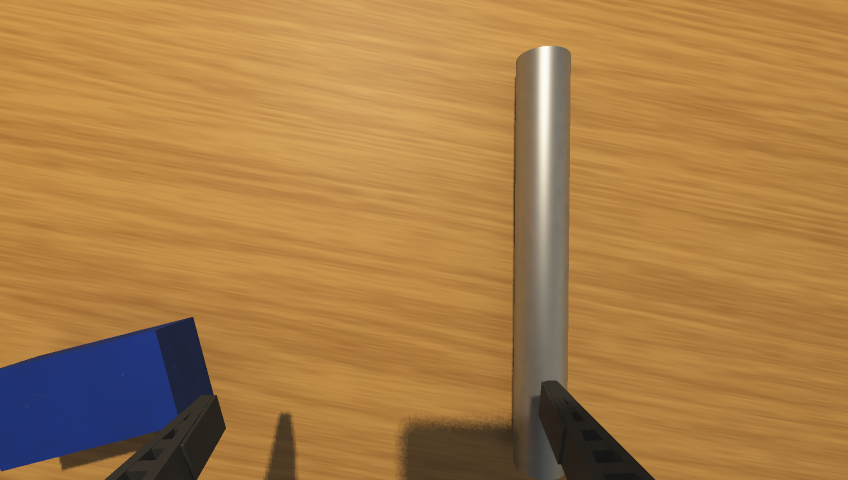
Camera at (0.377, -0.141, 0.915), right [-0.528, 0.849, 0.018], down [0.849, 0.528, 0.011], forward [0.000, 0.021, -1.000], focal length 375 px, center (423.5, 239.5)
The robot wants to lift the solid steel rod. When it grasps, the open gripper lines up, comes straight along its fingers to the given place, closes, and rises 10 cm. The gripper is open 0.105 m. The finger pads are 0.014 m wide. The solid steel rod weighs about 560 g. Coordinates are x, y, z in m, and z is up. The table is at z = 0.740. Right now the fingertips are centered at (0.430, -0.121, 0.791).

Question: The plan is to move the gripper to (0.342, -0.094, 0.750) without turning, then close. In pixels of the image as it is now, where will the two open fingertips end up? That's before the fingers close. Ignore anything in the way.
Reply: (429, 229) and (665, 221)

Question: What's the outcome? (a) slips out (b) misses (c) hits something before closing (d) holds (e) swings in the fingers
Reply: d
